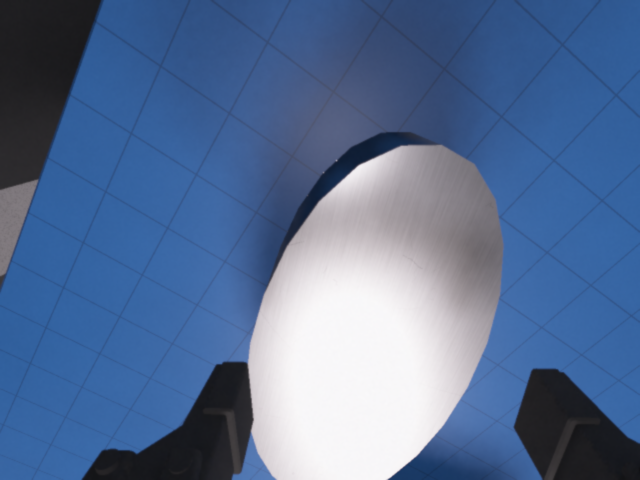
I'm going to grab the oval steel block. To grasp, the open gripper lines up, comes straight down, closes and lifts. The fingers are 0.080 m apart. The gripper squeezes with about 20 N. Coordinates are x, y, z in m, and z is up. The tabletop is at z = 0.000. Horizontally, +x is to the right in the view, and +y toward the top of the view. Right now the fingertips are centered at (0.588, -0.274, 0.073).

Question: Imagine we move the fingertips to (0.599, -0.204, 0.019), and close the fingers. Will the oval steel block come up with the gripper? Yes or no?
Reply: No
